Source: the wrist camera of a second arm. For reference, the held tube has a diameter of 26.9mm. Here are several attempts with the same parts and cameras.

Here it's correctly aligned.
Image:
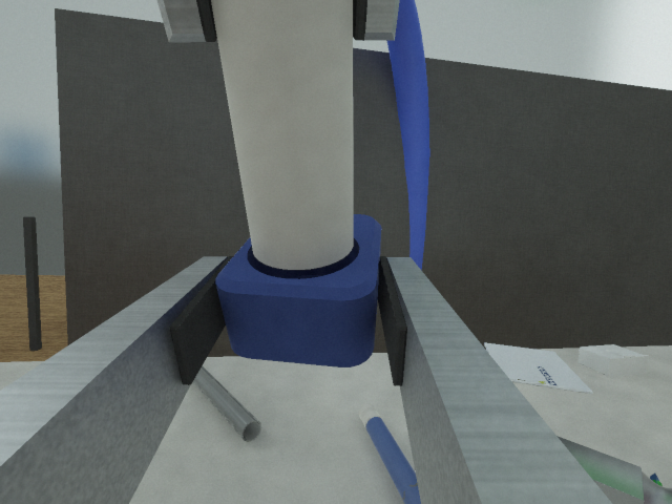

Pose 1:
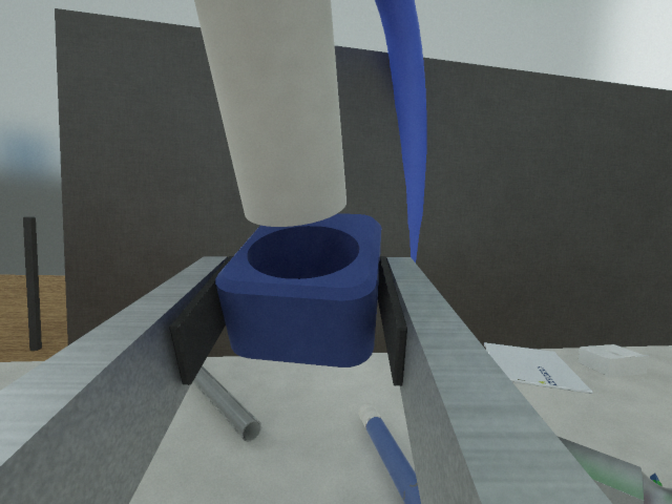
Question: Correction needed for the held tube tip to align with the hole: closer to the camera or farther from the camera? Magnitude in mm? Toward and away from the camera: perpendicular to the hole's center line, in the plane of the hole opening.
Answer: Closer, 3.9 mm
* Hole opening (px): (303, 248)
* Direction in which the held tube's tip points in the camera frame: [0.08, 0.87, 0.48]

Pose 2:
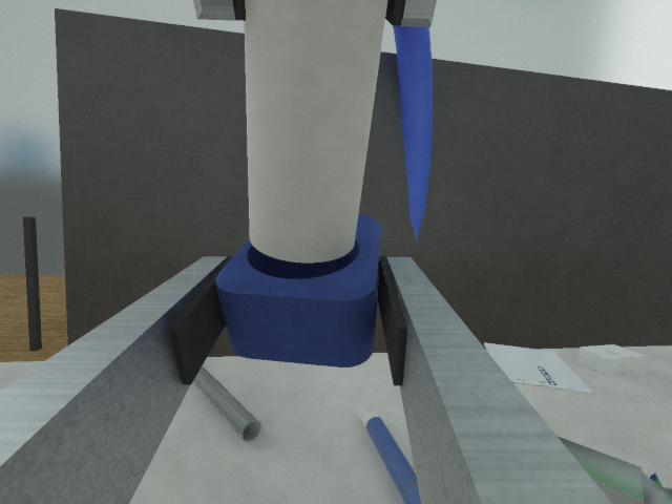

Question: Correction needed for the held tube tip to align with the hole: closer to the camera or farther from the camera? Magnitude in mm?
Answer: Farther, 2.1 mm
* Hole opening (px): (303, 248)
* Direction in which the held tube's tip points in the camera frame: [-0.10, 0.88, 0.47]

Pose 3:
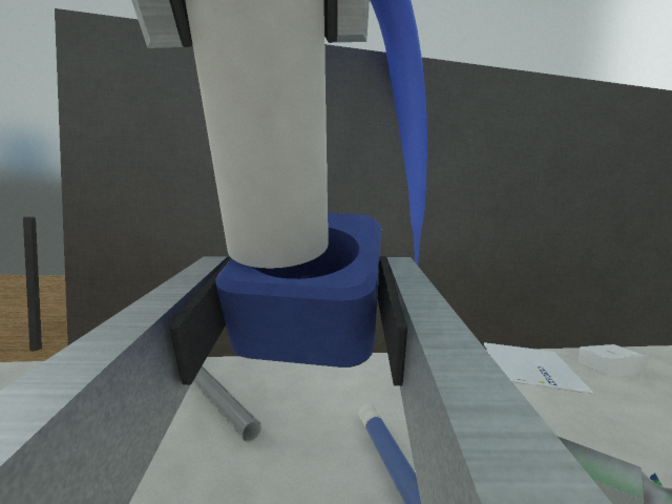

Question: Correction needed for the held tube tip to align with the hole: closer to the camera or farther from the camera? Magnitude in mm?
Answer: Closer, 2.2 mm
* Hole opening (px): (303, 248)
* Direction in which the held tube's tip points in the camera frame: [0.00, 0.89, 0.45]
